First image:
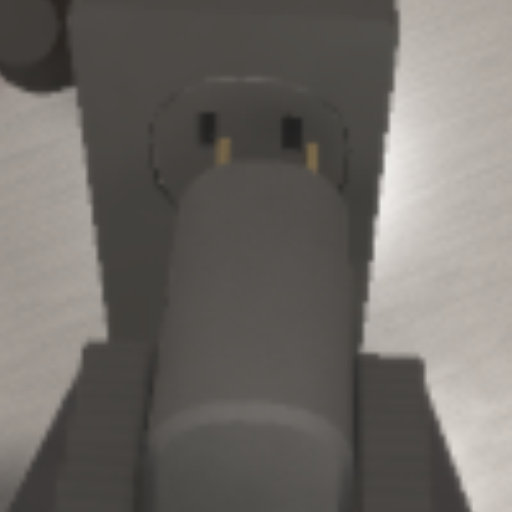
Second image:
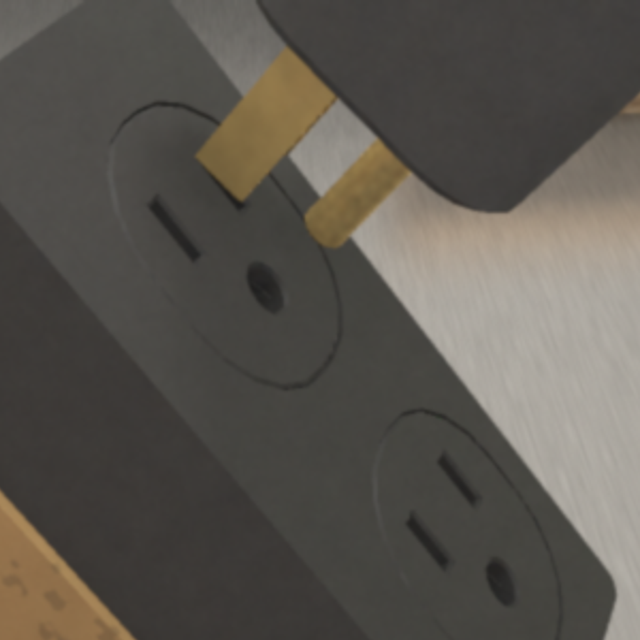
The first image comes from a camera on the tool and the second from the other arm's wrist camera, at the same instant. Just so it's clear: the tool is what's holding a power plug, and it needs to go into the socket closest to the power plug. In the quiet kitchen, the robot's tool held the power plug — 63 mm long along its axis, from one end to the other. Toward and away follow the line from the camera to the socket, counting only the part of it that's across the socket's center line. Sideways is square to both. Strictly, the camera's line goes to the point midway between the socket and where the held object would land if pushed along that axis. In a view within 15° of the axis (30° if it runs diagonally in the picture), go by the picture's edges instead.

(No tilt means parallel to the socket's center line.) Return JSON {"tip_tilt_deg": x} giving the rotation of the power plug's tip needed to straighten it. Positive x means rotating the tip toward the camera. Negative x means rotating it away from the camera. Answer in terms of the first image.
{"tip_tilt_deg": 9.3}
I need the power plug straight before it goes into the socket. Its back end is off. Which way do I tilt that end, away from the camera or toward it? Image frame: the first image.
Away from the camera.
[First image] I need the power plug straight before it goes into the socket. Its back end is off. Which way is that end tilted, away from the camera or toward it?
Toward the camera.
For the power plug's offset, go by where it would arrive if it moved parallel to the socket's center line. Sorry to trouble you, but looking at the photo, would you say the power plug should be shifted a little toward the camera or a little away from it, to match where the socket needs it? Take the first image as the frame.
away
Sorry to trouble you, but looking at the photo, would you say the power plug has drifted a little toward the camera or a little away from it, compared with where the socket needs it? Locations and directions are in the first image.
toward
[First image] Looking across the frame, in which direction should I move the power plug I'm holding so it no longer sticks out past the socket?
To the left.
